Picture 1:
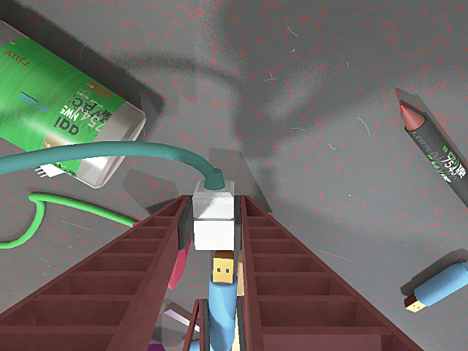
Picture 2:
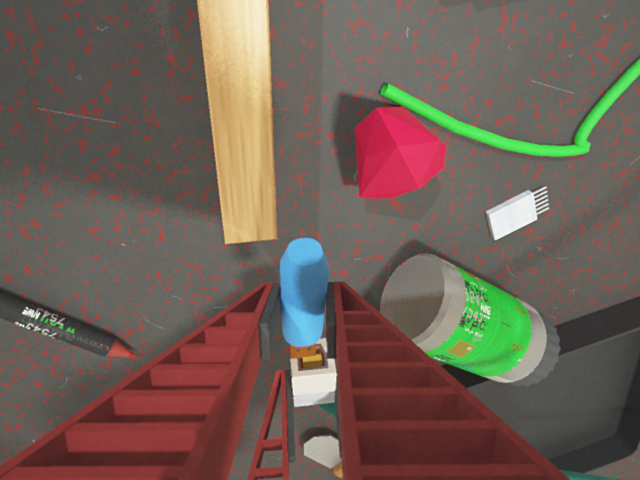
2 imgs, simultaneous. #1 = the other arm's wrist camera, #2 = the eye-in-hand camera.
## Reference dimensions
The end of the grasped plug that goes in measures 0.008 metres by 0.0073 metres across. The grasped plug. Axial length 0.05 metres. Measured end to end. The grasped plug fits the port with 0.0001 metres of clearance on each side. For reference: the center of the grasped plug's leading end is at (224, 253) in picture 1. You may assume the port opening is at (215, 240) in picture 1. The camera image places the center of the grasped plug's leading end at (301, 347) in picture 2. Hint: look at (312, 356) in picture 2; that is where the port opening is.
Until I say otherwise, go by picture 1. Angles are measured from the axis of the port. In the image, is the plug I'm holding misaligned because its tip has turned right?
Yes

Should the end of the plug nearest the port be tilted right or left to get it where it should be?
left

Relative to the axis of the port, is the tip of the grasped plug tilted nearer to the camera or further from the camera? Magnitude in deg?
4 deg further

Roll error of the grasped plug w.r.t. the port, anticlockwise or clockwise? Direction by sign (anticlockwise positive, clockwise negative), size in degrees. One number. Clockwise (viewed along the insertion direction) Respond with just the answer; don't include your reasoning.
3

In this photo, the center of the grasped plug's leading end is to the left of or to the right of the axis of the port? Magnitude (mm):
3.4 mm right

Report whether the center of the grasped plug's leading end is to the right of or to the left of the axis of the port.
right
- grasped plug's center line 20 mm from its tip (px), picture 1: (223, 293)
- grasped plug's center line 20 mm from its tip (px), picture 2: (302, 315)
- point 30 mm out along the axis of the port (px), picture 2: (311, 304)
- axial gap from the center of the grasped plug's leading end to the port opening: 6.5 mm
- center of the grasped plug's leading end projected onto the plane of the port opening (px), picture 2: (302, 357)
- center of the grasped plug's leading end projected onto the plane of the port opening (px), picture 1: (224, 240)
